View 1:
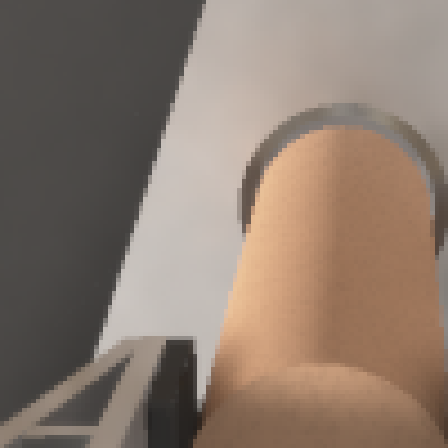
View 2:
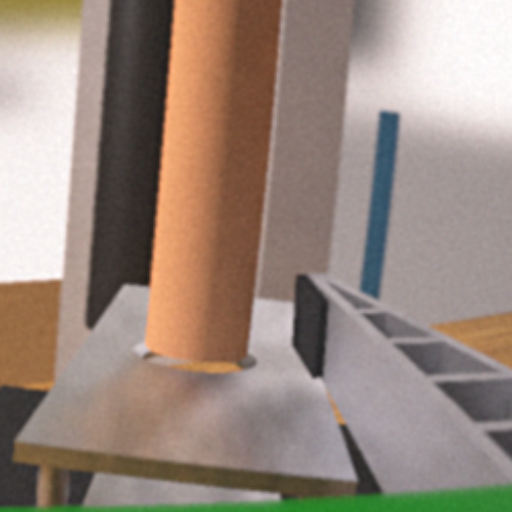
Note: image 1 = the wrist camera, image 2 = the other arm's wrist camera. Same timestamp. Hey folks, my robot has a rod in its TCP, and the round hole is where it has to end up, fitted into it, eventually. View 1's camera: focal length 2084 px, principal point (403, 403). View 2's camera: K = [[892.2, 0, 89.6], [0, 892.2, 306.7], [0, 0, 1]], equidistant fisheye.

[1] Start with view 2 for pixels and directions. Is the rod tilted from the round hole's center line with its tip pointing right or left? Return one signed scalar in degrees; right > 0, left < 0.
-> 0
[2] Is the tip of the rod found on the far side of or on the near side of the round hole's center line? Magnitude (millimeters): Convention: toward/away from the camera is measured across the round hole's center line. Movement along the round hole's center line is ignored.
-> 0.4 mm to the near side
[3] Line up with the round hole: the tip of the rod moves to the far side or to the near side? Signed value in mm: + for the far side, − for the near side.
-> 0.4
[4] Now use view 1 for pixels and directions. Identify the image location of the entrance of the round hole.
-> (344, 208)
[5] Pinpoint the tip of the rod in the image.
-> (343, 213)
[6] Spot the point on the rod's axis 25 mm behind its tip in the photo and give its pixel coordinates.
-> (339, 260)
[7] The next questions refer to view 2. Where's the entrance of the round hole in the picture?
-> (195, 354)
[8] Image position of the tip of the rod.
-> (196, 348)
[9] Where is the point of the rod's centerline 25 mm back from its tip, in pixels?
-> (208, 234)
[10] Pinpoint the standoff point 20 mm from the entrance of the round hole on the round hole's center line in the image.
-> (205, 264)
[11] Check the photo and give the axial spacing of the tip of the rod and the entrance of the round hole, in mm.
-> 1.5
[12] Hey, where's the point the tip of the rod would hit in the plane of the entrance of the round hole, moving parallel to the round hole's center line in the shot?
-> (195, 355)
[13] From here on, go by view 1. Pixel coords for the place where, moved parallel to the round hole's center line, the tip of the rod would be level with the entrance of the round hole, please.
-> (343, 210)
